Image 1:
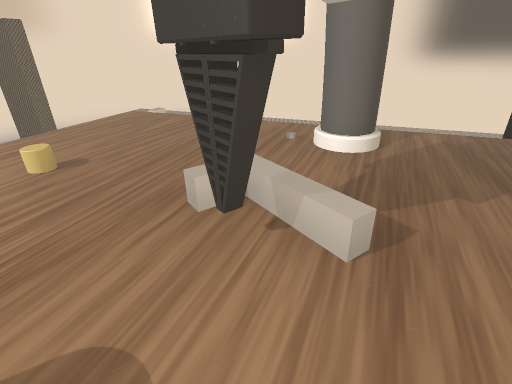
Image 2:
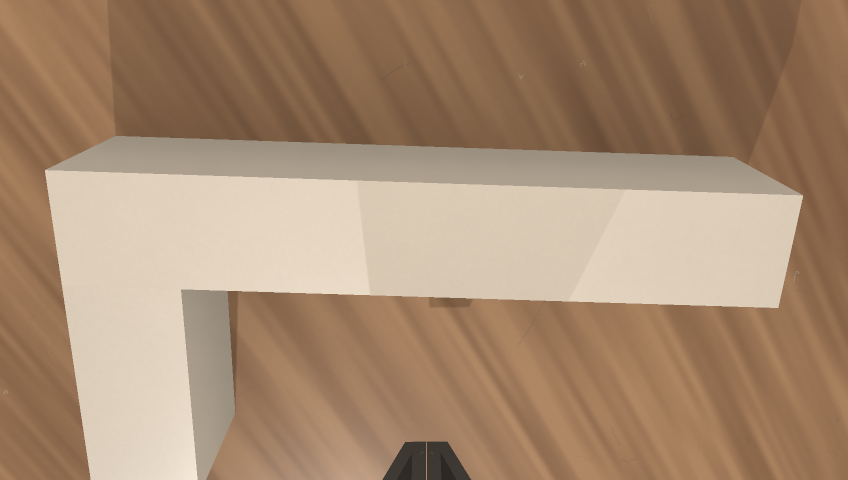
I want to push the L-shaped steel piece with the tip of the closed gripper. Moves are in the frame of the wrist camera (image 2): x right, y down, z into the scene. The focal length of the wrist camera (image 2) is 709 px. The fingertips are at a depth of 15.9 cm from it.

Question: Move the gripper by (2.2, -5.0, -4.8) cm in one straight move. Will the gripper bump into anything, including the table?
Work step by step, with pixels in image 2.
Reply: Path of the gripper's tip: (426, 470) to (566, 247)
Height above the table: 2.5 cm to 5.4 cm
Nothing is in the way.
Answer: No.

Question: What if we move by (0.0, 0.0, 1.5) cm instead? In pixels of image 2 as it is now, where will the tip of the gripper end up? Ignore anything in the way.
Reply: (426, 450)

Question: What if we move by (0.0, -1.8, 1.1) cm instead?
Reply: (426, 378)
